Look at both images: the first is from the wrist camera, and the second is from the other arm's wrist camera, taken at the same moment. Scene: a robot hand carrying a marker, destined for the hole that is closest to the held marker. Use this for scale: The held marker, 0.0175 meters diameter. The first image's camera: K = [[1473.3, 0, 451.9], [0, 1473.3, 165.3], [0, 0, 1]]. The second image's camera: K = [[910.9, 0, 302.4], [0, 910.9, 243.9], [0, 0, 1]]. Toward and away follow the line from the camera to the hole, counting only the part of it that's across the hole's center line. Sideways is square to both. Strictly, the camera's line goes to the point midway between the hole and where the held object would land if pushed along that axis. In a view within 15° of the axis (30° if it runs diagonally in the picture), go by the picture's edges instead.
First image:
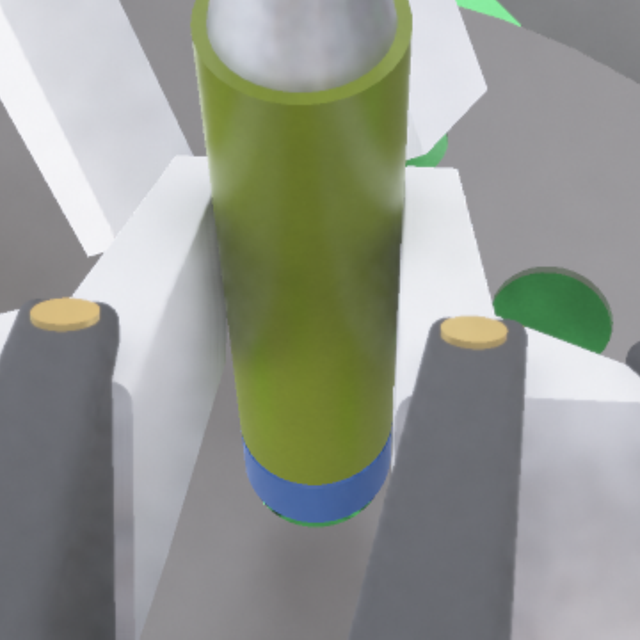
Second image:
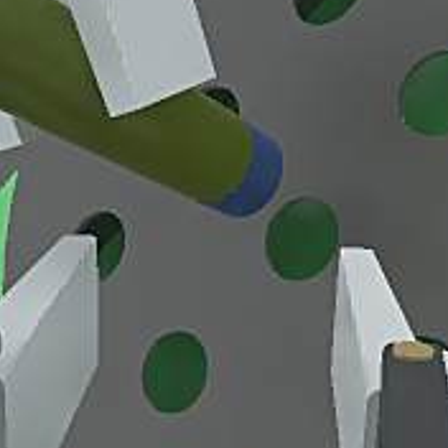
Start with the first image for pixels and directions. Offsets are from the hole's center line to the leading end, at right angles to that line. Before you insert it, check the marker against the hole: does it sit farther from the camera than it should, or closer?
Closer
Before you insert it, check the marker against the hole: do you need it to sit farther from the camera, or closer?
Farther
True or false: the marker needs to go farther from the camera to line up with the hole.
True
